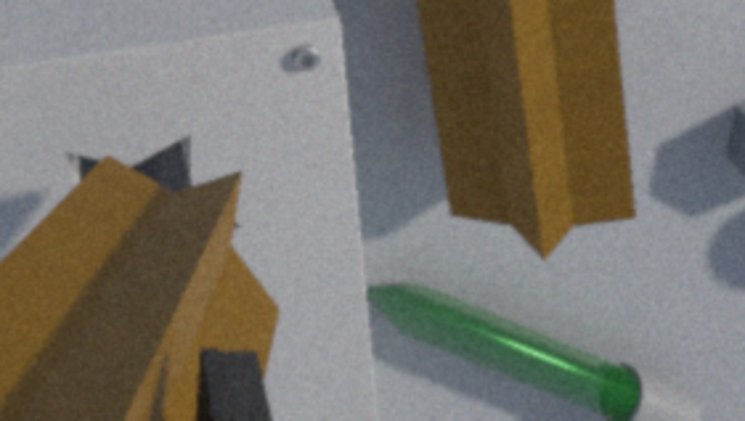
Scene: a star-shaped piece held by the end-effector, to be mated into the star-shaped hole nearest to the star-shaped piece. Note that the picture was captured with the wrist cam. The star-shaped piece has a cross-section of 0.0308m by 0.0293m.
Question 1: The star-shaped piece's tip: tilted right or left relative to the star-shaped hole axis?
Right
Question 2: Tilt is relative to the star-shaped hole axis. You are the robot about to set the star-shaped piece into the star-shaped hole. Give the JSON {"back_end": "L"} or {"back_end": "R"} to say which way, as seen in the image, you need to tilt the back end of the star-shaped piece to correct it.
{"back_end": "R"}
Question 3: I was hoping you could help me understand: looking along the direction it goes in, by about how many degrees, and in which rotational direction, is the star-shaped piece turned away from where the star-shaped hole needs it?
10° clockwise
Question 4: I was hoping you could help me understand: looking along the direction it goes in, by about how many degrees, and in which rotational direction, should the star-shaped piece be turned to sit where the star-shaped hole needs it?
10° counterclockwise
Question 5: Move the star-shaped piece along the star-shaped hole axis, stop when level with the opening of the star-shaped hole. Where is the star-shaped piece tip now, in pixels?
(157, 175)
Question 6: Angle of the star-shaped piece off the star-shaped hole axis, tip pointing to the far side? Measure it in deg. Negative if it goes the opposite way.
27
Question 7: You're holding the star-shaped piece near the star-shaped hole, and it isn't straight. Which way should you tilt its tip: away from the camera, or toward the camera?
toward
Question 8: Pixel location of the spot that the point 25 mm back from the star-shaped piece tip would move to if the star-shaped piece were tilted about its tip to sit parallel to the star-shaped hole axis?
(194, 391)
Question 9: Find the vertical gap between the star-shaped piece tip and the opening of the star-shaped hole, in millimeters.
18.1
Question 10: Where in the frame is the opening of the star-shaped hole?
(139, 214)
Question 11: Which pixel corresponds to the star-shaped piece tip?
(171, 254)
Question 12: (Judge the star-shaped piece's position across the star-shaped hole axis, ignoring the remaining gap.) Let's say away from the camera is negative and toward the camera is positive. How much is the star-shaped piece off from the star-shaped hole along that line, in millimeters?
+6.8 mm
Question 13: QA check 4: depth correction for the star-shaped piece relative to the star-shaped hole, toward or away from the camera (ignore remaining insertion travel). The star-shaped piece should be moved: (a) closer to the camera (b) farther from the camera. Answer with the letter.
b
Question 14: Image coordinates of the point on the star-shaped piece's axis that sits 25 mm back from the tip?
(140, 308)
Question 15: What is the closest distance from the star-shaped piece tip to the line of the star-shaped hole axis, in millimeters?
7.8
